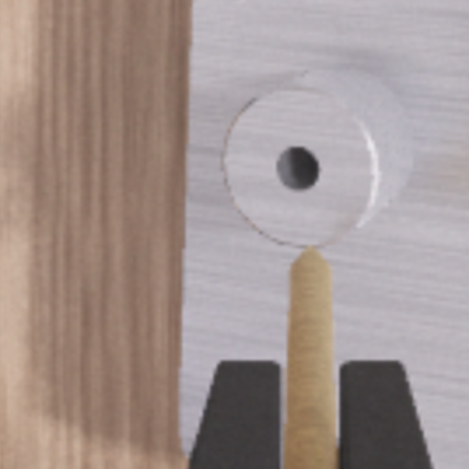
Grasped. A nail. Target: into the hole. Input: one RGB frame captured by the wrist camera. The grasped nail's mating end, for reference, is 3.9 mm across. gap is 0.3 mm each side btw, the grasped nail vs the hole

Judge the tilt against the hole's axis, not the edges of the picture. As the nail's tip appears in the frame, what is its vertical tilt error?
Tip tilted up

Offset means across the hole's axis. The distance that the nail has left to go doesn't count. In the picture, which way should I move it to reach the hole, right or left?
left

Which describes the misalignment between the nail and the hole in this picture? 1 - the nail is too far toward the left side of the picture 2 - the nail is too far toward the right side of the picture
2

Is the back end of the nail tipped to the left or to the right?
right

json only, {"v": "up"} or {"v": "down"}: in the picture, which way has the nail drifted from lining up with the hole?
{"v": "down"}

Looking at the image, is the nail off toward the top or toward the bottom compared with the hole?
It's off toward the bottom of the image.

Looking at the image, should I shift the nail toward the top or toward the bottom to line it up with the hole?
Shift it toward the top of the image.
